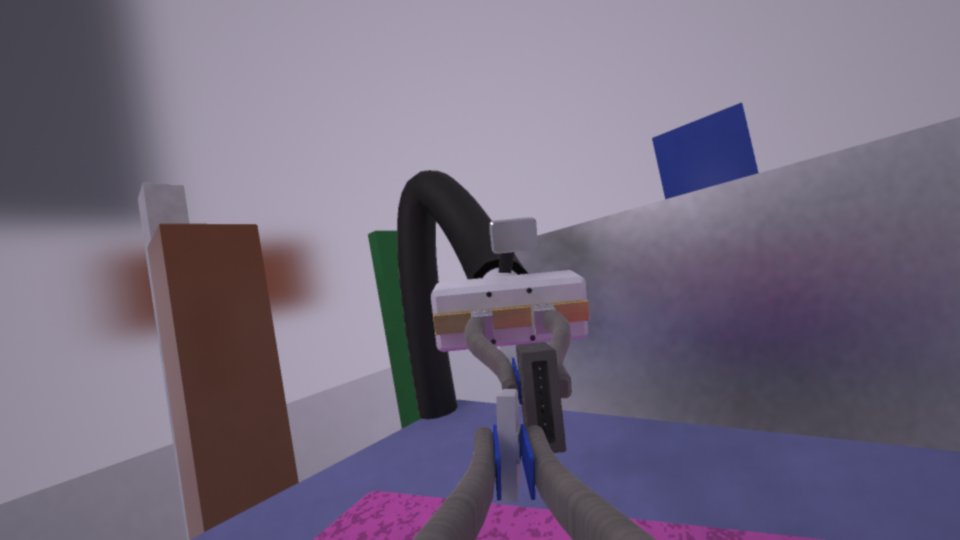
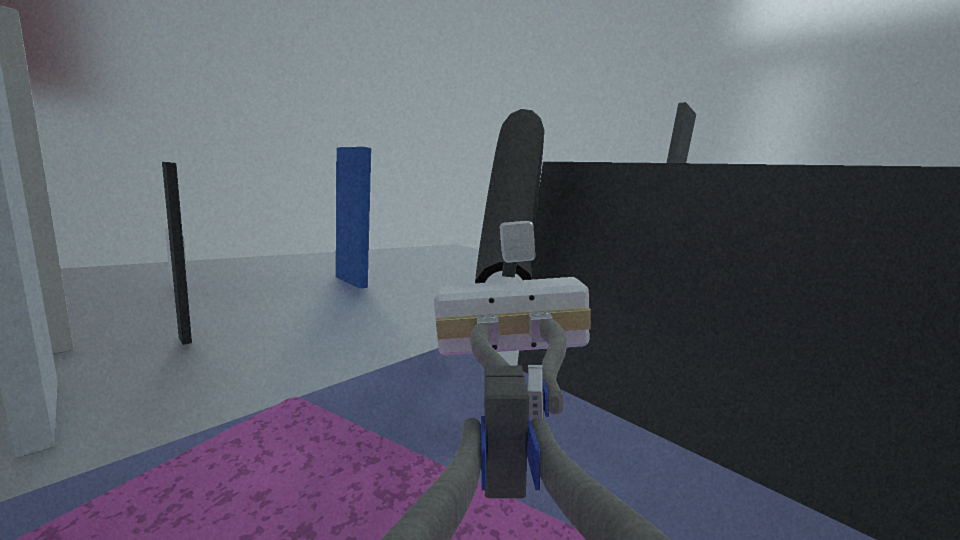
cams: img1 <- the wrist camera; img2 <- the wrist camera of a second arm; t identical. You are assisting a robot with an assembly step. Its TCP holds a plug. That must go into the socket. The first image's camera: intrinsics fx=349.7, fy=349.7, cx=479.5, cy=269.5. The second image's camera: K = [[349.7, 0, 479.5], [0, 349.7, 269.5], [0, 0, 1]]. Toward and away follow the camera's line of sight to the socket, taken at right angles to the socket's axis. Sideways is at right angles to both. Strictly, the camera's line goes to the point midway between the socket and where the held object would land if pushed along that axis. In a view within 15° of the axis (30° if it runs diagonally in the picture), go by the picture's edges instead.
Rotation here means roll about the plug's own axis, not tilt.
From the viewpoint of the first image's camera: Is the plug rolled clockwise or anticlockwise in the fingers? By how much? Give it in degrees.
0 degrees

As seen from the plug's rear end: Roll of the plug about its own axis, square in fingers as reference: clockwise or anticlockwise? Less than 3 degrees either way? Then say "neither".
neither
